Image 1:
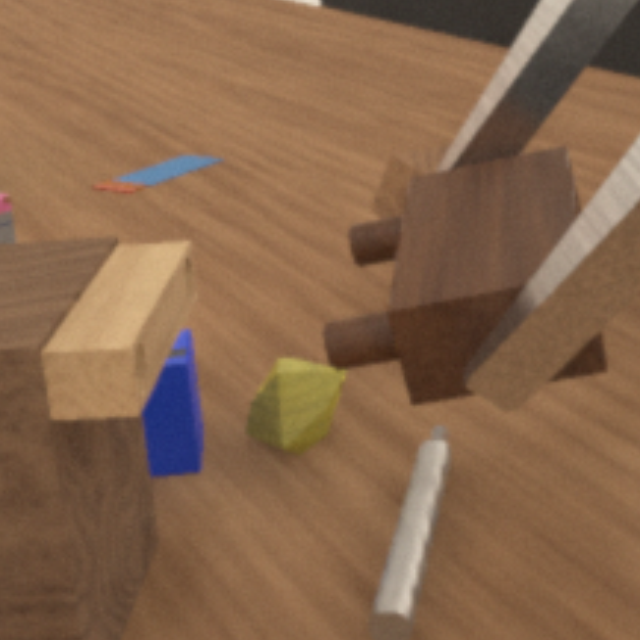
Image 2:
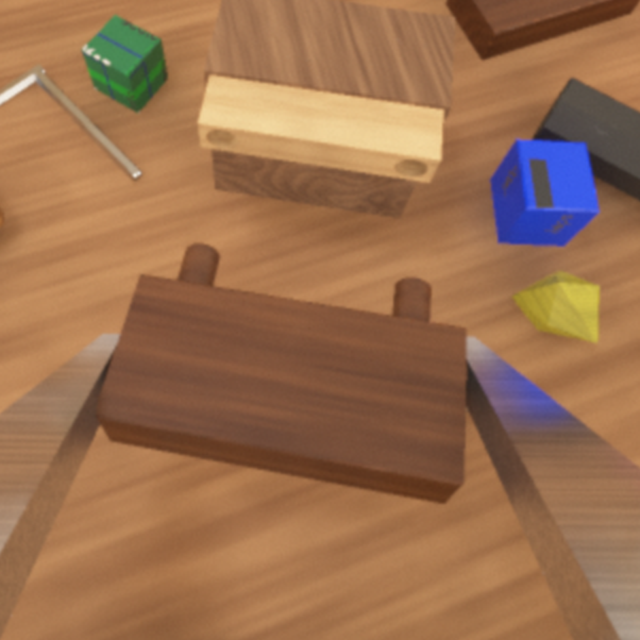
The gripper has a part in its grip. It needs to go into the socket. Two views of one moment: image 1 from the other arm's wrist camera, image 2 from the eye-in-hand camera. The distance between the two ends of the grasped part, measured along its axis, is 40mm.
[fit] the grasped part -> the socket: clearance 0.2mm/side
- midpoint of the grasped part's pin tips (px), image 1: (341, 293)
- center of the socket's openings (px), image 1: (167, 320)
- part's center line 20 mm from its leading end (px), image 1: (461, 270)
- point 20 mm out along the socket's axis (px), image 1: (285, 313)
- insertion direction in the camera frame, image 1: [-0.98, 0.07, 0.18]
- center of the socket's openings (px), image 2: (316, 153)
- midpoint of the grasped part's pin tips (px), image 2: (307, 267)
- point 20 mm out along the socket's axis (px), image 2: (304, 230)
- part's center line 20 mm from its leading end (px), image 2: (291, 356)
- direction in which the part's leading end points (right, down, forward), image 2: [0.17, -0.79, 0.59]
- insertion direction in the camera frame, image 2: [0.15, -0.87, 0.47]
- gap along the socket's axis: 29 mm
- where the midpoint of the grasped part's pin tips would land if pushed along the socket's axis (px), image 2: (324, 149)
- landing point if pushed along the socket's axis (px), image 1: (167, 303)

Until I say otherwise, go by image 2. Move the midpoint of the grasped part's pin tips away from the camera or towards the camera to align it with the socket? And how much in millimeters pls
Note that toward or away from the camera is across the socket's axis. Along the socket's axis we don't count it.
2 mm away

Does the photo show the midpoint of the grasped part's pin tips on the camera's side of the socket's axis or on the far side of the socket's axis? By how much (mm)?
2 mm to the camera's side

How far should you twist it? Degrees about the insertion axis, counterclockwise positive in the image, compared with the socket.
-3

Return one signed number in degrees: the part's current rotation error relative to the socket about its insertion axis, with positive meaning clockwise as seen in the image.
-3

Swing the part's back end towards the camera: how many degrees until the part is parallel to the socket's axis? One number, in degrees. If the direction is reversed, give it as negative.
-8

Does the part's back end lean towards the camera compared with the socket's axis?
yes

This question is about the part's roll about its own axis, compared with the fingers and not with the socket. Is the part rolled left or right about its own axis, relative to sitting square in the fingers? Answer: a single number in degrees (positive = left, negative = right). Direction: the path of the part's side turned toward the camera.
-1

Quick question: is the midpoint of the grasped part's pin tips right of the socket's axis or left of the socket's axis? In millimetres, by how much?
2 mm right
